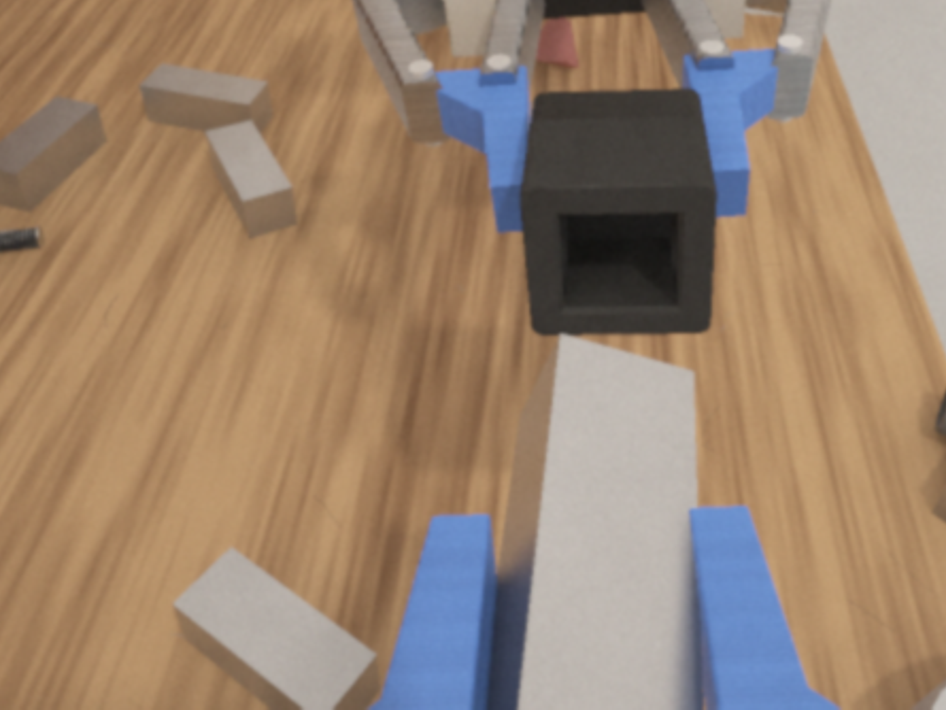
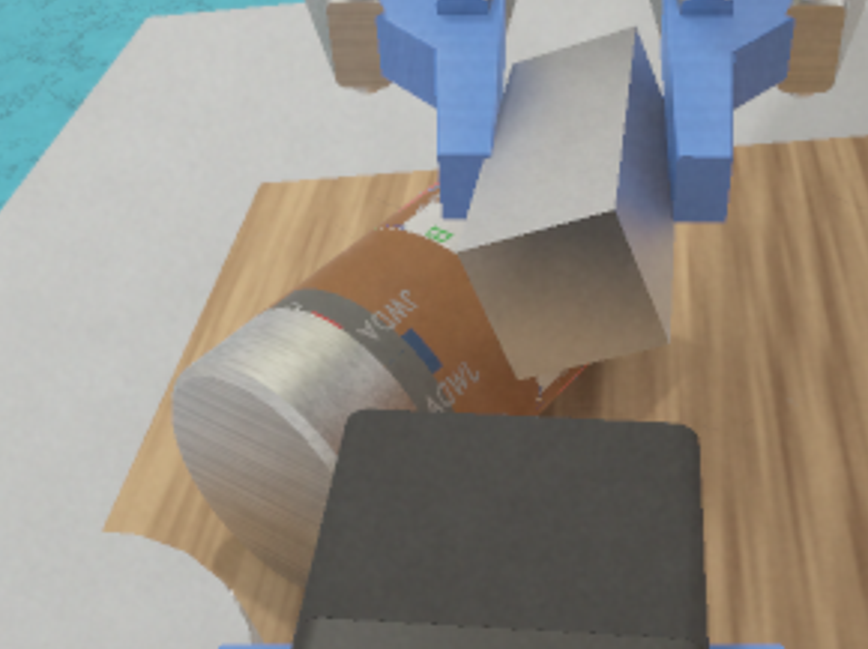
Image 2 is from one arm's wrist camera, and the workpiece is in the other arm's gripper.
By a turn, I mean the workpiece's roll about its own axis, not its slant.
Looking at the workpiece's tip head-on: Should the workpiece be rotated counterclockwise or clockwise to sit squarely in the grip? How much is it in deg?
clockwise, 21°
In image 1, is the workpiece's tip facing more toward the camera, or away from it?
away
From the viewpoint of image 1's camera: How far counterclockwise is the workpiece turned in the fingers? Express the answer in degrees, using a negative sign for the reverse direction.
-21
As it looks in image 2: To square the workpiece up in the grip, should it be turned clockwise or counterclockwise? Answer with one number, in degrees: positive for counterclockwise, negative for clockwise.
-21
